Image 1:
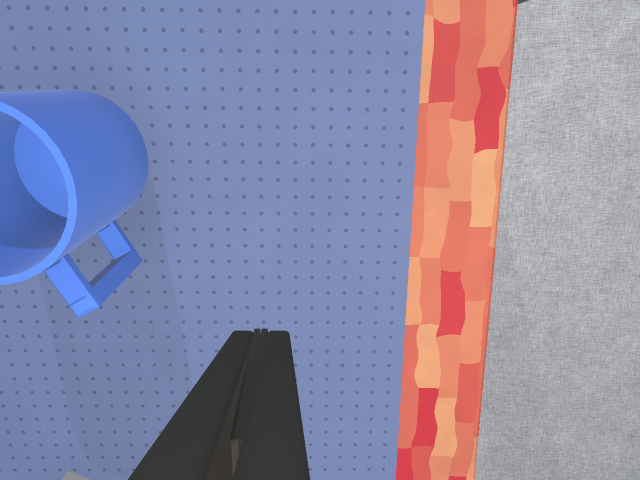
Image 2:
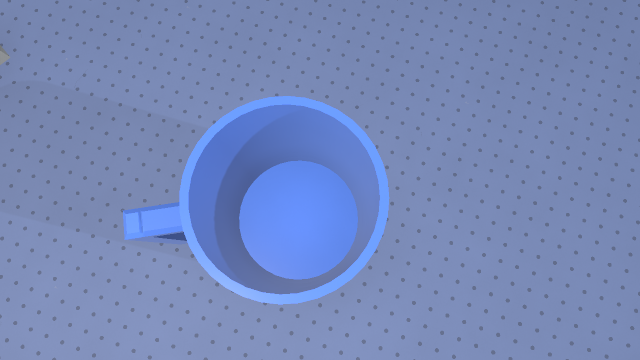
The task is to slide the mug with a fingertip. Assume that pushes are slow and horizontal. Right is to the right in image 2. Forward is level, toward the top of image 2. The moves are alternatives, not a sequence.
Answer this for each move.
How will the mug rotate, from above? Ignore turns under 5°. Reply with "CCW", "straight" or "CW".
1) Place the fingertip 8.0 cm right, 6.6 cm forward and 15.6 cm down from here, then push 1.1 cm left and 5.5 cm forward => CCW
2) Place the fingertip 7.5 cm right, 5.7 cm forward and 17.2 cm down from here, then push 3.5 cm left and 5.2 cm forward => CW
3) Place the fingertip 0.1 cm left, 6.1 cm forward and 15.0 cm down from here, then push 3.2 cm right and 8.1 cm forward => CW
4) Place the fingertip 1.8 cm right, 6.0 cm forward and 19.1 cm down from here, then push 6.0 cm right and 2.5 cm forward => CCW
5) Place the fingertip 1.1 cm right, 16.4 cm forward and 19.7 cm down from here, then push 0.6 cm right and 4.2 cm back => CCW
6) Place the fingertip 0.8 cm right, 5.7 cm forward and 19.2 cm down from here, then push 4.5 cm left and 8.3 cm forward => CW
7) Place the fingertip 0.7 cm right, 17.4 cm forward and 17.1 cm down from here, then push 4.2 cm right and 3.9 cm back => CW
